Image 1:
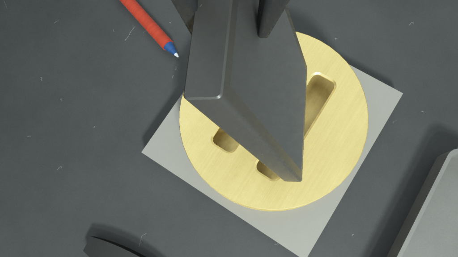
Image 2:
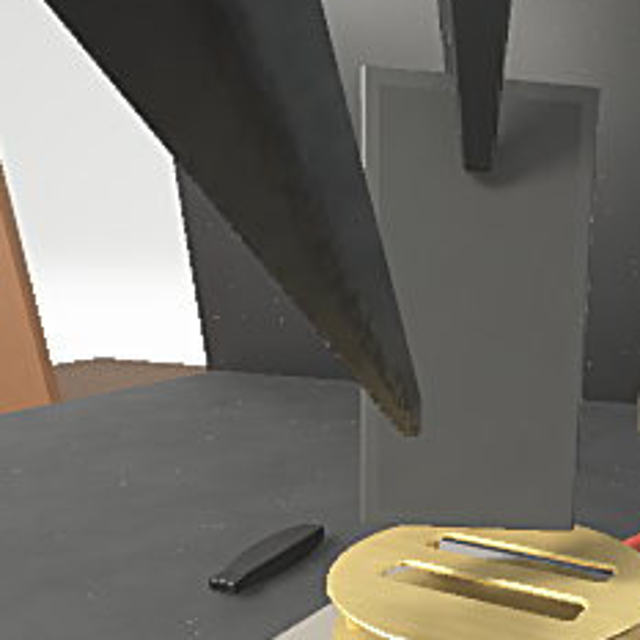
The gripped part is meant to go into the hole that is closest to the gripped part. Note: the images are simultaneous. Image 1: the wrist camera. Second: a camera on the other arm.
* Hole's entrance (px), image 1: [296, 125]
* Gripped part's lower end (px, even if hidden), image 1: [295, 121]
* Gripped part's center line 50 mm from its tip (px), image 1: [277, 89]
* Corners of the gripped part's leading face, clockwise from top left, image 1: [290, 67], [306, 66], [301, 181], [283, 180]
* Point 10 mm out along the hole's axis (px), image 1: [297, 121]
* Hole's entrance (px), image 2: [479, 587]
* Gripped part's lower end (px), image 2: [468, 526]
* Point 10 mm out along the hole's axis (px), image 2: [479, 561]
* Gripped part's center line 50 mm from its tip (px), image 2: [473, 372]
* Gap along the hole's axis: 22.1 mm
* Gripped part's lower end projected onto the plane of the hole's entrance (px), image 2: [469, 585]
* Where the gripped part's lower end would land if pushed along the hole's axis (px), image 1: [292, 130]

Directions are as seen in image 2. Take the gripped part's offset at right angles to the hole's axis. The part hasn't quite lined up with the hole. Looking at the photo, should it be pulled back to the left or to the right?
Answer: It should be pulled back to the right.

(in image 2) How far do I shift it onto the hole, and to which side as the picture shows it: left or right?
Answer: 3.7 mm to the right

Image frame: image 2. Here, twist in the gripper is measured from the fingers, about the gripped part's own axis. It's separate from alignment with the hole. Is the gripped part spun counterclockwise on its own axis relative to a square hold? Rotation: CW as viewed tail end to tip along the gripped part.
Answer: No

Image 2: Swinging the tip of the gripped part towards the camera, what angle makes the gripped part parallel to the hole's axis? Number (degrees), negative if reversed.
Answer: -14

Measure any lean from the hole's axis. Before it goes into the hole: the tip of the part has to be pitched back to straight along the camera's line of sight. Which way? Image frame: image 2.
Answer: Away from the lens

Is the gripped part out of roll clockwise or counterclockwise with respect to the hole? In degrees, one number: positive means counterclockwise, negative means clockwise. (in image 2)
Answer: 28

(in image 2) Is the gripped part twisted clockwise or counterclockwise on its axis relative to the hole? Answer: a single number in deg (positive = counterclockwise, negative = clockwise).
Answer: 28

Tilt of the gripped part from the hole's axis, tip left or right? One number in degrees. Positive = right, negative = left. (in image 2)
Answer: -2

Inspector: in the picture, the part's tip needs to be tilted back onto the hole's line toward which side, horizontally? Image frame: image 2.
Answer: Right

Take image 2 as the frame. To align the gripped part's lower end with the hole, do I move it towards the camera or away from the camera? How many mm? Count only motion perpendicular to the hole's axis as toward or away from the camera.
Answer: Towards, 2.0 mm

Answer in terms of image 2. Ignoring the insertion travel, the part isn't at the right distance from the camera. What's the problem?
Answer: It's too far from the camera.
